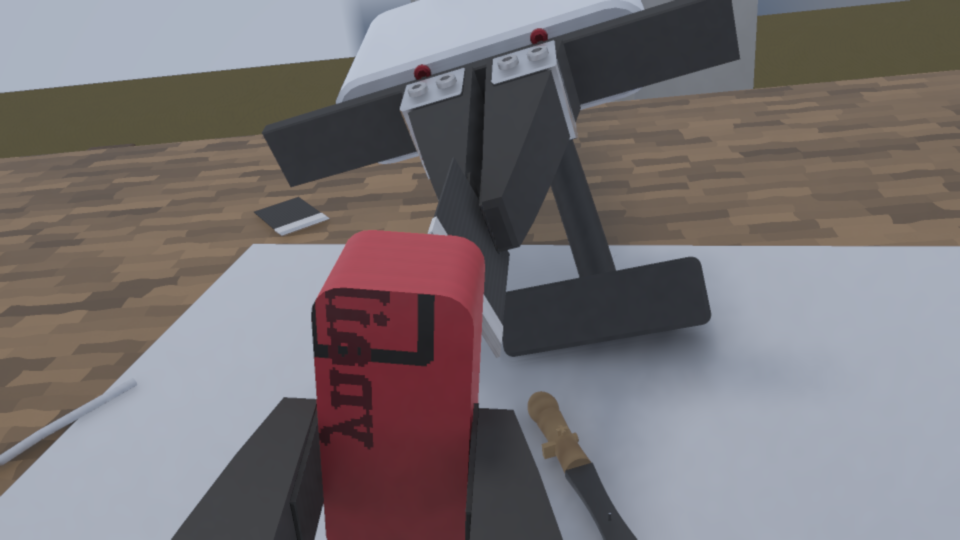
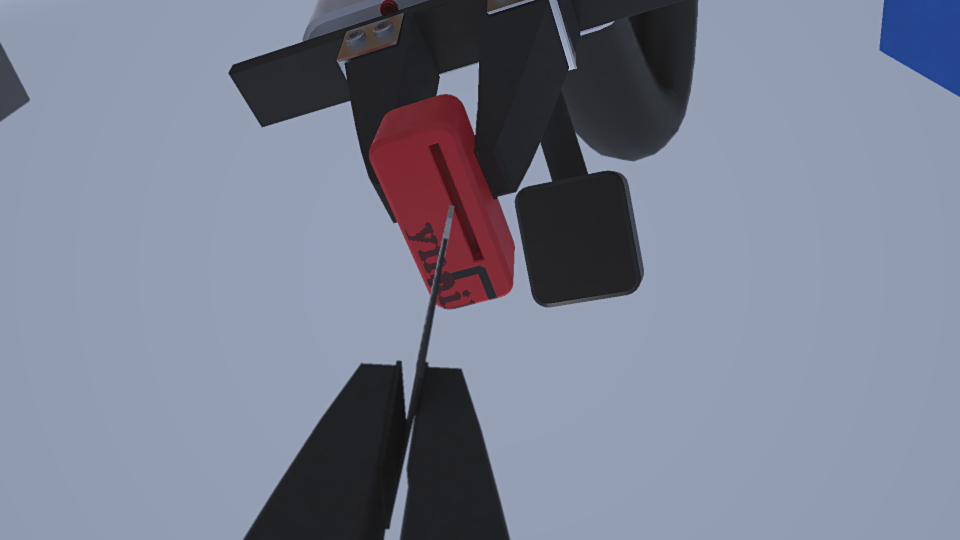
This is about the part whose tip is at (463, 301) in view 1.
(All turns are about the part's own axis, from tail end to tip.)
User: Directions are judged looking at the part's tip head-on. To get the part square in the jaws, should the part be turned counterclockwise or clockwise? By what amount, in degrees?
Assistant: clockwise, 11 deg
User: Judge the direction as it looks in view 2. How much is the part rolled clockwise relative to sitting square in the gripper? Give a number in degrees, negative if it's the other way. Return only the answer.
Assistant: 11
